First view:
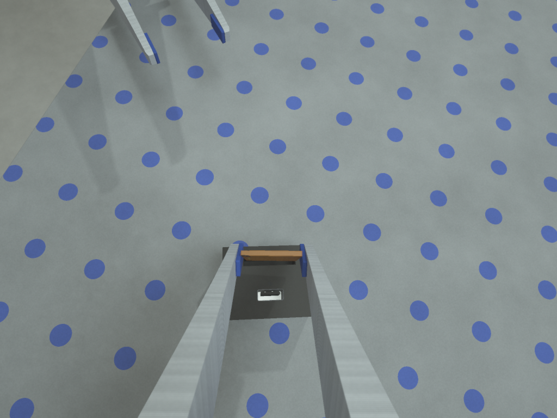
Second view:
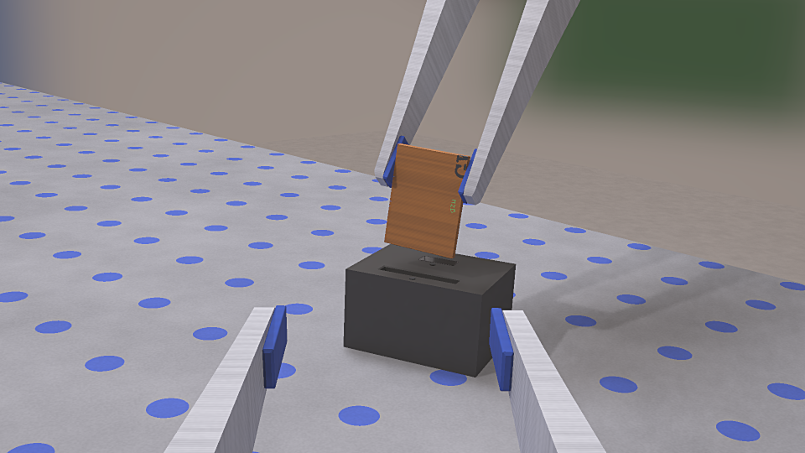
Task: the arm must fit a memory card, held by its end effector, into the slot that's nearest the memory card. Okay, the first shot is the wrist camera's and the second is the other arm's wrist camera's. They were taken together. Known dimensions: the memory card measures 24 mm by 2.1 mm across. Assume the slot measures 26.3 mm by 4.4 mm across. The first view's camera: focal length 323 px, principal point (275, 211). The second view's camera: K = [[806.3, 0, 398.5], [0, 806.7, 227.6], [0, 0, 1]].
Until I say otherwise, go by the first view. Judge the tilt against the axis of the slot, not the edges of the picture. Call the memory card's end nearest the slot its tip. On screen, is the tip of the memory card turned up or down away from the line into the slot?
up
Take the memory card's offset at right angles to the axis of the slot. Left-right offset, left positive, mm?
-1 mm
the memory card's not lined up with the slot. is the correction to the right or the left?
to the left
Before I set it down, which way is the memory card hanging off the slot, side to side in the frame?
Right
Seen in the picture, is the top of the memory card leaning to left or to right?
left
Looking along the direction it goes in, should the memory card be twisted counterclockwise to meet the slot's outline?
Yes.
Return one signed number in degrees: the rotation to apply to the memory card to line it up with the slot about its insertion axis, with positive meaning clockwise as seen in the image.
-3
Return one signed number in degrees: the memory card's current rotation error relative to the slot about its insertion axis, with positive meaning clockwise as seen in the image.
3
